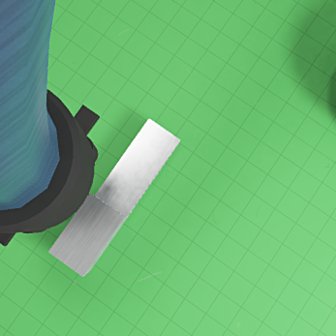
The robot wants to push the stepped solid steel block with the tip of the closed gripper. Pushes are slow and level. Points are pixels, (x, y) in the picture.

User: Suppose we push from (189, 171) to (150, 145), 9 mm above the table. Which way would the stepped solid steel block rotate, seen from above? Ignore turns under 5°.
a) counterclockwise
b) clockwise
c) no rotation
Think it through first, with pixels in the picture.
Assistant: In the picture, it goes mostly left.
The center of mass is at (107, 211).
The push's line passes above the center of mass.
Pushing left, above the center of mass, turns it counterclockwise.
Answer: a
